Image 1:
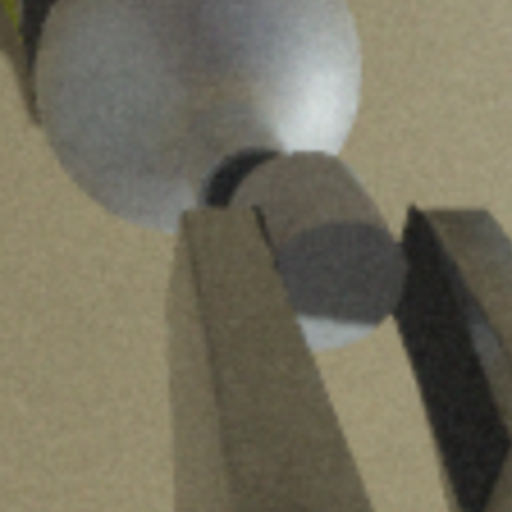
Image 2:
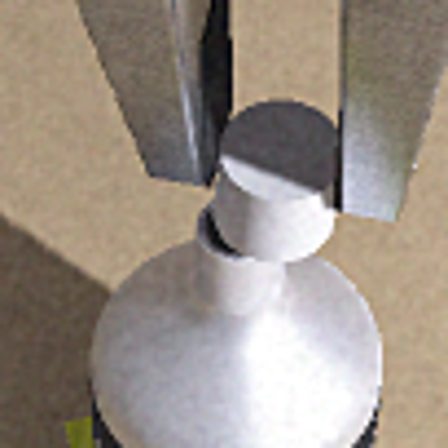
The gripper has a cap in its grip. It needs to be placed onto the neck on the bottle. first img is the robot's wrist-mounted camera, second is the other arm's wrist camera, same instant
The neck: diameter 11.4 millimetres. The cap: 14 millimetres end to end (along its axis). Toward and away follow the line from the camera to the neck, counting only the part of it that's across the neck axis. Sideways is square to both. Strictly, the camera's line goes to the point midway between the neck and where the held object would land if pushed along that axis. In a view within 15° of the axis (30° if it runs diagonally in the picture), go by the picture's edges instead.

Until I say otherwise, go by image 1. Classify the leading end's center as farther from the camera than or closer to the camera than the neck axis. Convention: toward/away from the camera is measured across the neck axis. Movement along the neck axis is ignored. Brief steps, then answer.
Image 1: leading end at [295, 212], neck at [250, 195]
Image 2: leading end at [273, 214], neck at [240, 225]
Let g be the gap along the axis, d the offset away from image 1's camera, and s the offset to the right in image 1
s ≈ 3.6 mm
In image 1 it looks 3.5 mm out along the axis: 0.51 g + 0.86 d - 0.02 s = 3.5
In image 2 it looks 1.5 mm out along the axis: 0.63 g - 0.74 d + 0.23 s = 1.5
Solving: g = 3.5 mm, d = 2.1 mm
=> Farther

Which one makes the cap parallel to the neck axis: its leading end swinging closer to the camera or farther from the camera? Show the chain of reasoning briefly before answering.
Leading end at [295, 212]
10 mm back along its center line: [323, 266]
If it were straight, that would be at [318, 261]
The difference has a component of 7.0 px farther from the camera
At about 8.44 px/mm, that's 7.0 / 8.44 = 0.8 mm
Its back end leans asin(0.8 / 10) = 5° that way, so its leading end points closer to the camera
=> Farther

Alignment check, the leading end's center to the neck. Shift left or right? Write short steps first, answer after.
Leading end at [295, 212], neck at [250, 195]
Gap along the axis ≈ 3.5 mm
Pushed straight on, it lands at [288, 196]
Its miss has a component of 34.4 px right
Scale that way ≈ 9.47 px/mm
Offset = 34.4 / 9.47 = 3.6 mm
=> Left
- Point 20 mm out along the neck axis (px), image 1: [292, 296]
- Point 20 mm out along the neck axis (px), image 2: [244, 120]
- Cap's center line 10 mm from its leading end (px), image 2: [279, 167]
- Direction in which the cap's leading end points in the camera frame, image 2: [0.05, 0.50, 0.87]
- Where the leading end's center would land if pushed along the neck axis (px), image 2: [272, 231]

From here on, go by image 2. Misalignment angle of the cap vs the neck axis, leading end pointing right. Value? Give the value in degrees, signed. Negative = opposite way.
-3

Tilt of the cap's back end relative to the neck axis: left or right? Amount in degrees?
Right, 3°
